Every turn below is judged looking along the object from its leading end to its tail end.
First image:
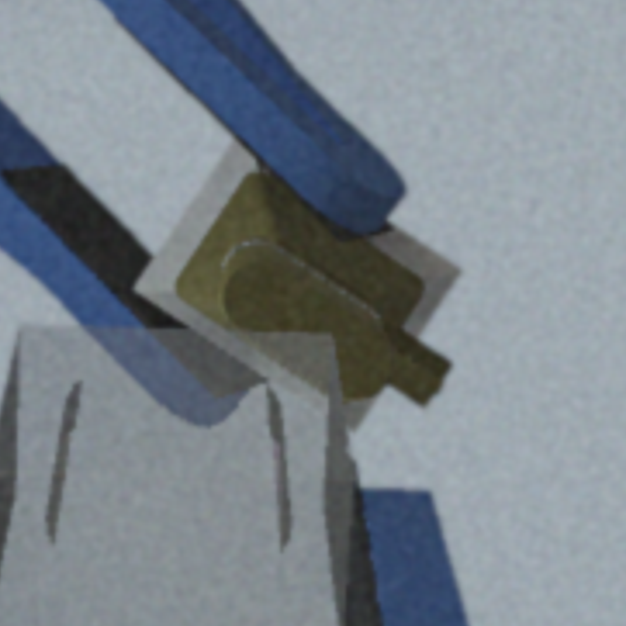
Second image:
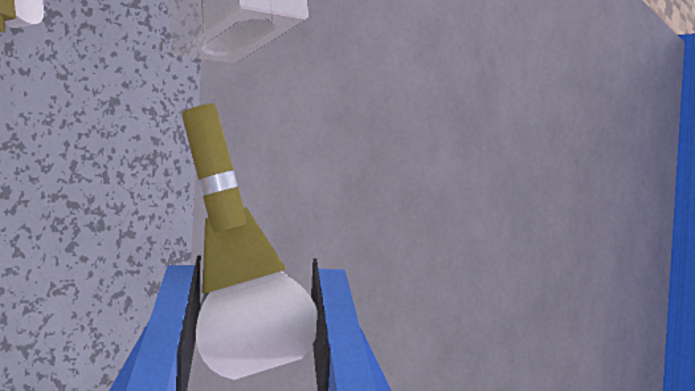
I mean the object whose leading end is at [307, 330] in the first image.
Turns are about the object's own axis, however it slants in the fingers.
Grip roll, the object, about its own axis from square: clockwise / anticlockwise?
anticlockwise
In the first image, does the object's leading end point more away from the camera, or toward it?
toward
